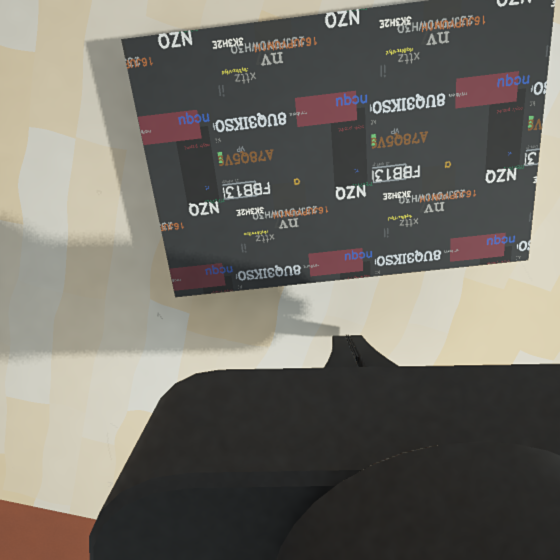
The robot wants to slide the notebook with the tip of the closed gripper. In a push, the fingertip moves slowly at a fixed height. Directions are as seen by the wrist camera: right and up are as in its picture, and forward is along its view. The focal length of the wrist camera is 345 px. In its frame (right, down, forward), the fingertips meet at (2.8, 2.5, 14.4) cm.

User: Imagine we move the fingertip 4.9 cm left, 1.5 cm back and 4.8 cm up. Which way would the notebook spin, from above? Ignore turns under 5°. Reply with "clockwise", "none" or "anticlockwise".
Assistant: clockwise

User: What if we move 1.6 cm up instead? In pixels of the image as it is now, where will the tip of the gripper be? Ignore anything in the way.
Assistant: (346, 301)
